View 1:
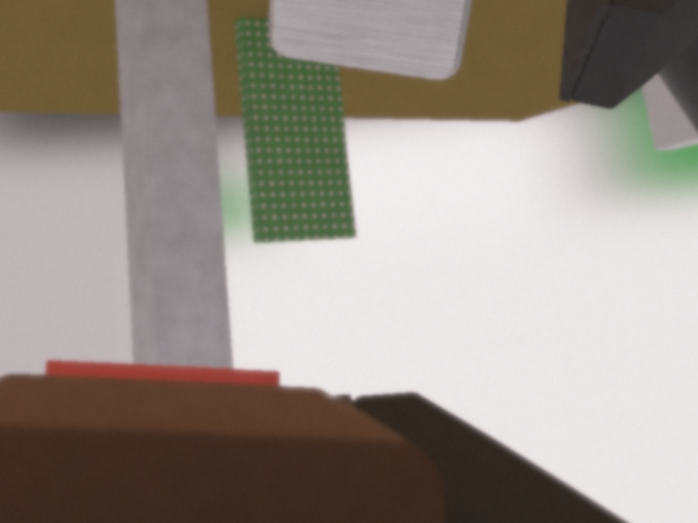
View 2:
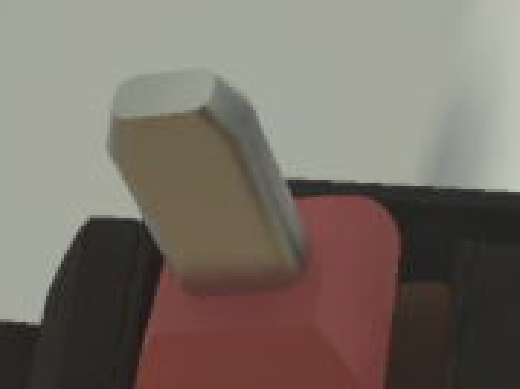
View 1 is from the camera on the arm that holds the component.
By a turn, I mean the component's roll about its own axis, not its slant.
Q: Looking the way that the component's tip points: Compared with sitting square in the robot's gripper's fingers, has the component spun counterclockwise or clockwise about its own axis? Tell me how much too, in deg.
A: clockwise, 7°
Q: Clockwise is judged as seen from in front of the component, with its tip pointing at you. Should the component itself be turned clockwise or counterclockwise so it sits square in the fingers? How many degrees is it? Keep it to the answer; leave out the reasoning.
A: clockwise, 7°
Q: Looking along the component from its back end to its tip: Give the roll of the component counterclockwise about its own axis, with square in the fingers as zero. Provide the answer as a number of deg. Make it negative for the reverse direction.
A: -7
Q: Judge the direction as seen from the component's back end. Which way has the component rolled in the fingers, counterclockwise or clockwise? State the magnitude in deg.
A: clockwise, 7°
